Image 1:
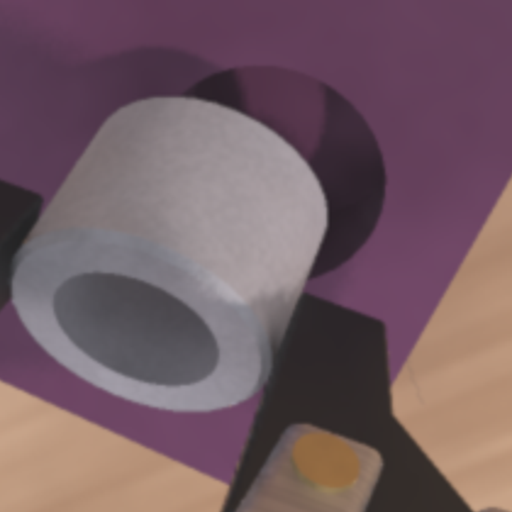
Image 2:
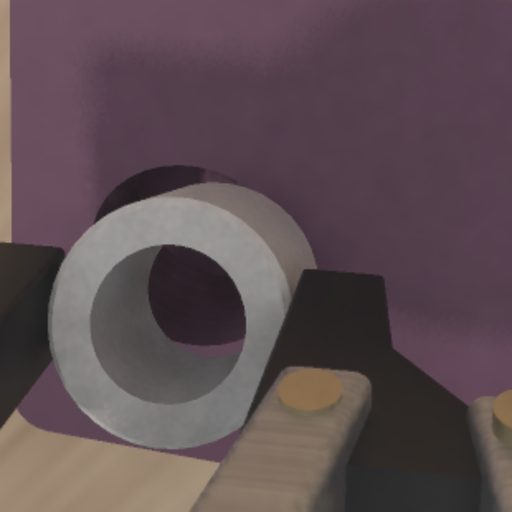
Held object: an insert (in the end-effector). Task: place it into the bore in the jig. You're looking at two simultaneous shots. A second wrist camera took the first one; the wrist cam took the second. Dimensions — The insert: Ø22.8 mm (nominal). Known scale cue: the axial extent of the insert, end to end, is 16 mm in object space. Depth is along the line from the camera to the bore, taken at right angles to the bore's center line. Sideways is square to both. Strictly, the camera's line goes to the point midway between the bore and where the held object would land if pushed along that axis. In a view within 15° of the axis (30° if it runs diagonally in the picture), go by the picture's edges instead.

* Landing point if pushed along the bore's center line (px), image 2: (228, 260)
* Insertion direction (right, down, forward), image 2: [0.09, -0.34, 0.94]
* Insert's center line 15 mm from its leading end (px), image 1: (140, 322)
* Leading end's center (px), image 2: (213, 289)

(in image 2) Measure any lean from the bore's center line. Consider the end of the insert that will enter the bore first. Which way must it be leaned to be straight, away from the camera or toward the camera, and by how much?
Toward the camera, 20°

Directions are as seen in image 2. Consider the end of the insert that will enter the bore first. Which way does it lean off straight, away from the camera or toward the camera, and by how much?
Away from the camera, 20°
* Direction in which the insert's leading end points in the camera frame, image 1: [0.22, -0.60, 0.77]
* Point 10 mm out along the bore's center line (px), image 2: (160, 309)
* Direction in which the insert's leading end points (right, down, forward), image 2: [0.05, 0.04, 1.00]
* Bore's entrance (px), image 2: (191, 258)
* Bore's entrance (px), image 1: (267, 178)
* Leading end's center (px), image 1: (209, 190)

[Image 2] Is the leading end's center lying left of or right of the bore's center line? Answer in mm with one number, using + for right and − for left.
3.8

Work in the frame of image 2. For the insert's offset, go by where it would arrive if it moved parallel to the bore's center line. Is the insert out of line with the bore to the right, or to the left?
right
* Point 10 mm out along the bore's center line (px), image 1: (243, 226)
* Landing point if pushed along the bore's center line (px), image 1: (224, 164)
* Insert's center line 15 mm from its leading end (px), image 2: (170, 321)

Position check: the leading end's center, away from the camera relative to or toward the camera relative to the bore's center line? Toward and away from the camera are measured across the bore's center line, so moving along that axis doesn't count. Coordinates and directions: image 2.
Toward

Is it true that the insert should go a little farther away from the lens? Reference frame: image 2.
Yes
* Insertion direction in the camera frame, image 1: [0.08, -0.29, 0.95]

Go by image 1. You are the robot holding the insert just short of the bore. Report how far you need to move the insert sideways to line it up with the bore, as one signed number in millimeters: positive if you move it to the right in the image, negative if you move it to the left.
+4.3 mm
